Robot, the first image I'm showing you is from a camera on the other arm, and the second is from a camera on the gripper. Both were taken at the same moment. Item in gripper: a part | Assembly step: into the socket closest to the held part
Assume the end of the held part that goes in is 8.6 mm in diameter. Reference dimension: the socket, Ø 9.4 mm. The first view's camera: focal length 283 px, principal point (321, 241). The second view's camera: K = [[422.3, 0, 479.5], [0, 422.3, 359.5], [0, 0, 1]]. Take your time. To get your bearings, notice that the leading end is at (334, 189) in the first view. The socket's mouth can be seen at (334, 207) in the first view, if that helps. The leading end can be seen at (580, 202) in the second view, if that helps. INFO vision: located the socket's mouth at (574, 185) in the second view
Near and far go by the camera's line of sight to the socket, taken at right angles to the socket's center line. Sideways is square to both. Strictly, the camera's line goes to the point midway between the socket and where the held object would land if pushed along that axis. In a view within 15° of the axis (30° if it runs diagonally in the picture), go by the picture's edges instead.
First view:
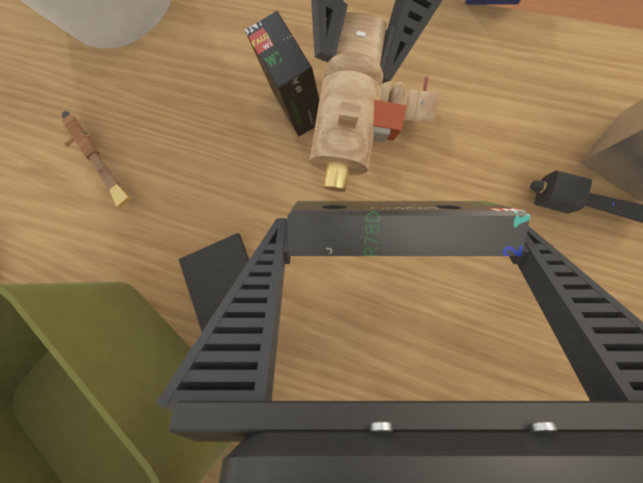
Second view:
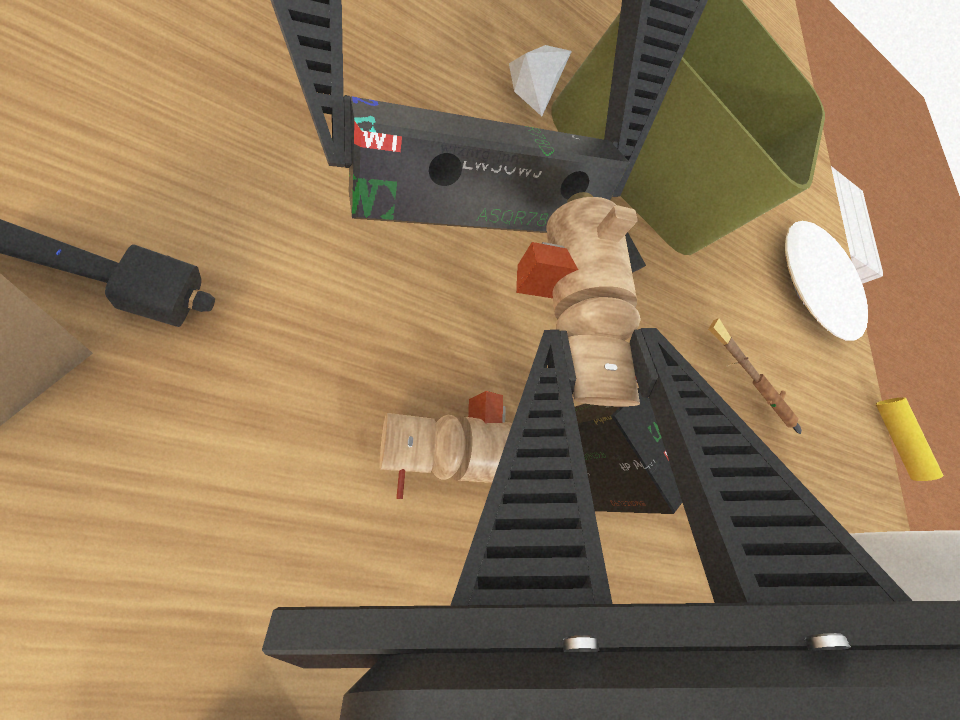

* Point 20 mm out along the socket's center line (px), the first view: (335, 149)
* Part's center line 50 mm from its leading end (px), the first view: (356, 55)
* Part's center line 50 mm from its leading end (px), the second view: (600, 351)
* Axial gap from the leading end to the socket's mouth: 6.4 mm
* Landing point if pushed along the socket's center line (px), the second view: (572, 191)
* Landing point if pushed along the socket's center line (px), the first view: (334, 206)

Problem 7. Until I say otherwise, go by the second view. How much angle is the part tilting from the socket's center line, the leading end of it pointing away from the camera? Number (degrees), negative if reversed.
-2

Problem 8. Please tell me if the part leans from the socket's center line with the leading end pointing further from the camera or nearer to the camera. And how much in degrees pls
Nearer, 2°

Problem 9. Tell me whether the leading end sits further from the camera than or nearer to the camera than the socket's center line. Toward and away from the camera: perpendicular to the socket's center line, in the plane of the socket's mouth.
Further

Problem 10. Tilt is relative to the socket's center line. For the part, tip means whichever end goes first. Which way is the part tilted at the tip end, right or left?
Right

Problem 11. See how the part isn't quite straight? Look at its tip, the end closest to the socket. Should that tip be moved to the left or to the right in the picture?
Left

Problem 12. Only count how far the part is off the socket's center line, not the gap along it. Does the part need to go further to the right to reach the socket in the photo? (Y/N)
Y

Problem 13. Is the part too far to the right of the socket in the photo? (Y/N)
N
